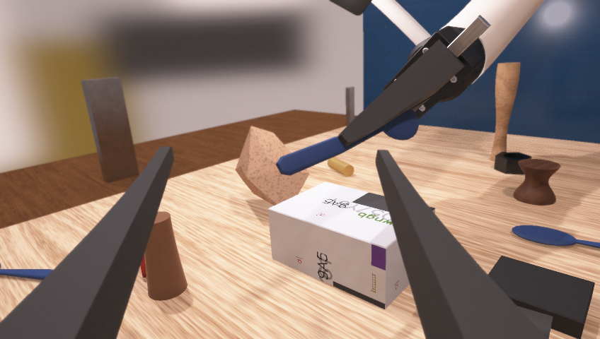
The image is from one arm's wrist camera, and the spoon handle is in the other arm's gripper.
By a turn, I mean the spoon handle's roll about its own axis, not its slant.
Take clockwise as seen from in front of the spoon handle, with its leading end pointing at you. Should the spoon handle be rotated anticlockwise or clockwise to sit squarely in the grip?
anticlockwise
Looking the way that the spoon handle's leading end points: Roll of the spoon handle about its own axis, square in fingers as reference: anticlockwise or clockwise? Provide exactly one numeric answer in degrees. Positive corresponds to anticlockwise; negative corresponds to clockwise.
7
